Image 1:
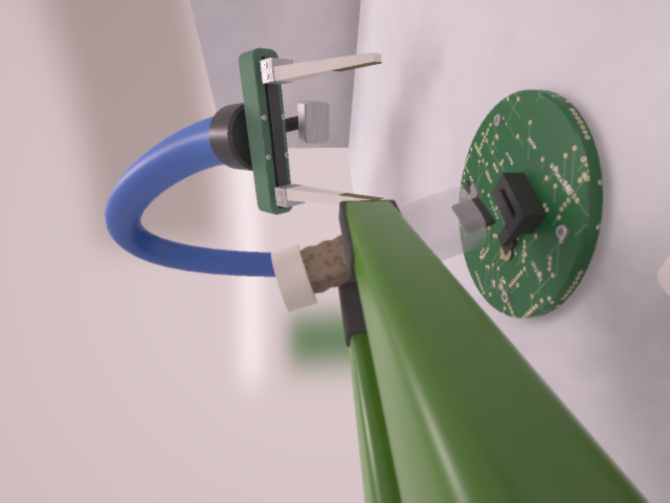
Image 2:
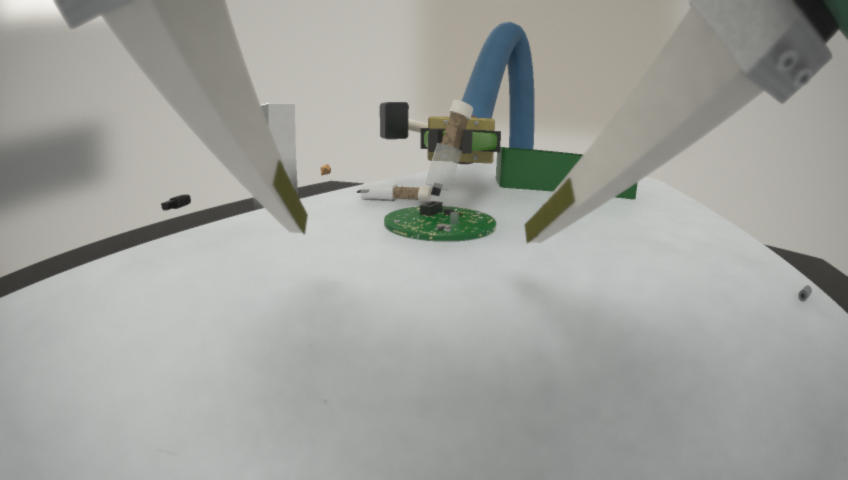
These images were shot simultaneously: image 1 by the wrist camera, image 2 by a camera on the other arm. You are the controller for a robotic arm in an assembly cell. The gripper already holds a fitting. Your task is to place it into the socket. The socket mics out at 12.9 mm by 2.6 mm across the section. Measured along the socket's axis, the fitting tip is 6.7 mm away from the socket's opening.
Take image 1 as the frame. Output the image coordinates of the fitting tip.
(486, 210)

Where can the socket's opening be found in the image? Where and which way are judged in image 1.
(506, 203)

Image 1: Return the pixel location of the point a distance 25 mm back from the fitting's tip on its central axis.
(419, 233)

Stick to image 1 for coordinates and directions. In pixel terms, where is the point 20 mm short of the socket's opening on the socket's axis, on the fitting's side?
(450, 204)

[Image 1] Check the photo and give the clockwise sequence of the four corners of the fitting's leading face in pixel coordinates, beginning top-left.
(478, 196), (495, 220), (494, 224), (477, 200)

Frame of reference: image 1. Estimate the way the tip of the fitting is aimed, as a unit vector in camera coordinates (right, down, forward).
[0.94, -0.33, 0.05]

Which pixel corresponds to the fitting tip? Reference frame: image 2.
(434, 195)

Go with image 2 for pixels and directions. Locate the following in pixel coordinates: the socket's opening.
(431, 203)

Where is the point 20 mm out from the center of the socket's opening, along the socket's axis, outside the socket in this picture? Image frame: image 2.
(432, 178)

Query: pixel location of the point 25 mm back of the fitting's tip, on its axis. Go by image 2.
(444, 165)

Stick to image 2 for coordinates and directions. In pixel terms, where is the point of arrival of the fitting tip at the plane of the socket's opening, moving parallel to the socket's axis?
(434, 203)

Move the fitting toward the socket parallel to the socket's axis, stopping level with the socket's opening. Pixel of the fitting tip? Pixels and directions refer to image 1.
(504, 209)

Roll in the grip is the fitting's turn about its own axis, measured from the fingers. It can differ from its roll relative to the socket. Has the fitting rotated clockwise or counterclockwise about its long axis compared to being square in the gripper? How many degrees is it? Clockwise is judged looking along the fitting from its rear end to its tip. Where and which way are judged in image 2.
21° clockwise

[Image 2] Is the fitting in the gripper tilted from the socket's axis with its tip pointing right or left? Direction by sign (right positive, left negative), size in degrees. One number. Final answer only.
-16

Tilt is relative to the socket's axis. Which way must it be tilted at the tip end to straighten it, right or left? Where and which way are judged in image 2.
right

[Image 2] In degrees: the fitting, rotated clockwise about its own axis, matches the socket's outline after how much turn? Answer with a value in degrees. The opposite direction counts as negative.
-3

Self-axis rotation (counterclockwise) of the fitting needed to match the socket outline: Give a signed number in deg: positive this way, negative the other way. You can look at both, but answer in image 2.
3

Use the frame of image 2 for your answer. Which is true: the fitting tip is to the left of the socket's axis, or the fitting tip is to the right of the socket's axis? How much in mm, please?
2.5 mm right

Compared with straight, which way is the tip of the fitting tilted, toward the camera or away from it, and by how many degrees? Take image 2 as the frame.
Toward the camera, 6°

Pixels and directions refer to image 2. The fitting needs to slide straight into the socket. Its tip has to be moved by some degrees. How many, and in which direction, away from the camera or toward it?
6 degrees, away from the camera.

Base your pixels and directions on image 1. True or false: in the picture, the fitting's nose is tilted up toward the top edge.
True

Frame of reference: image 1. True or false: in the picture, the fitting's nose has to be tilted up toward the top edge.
False
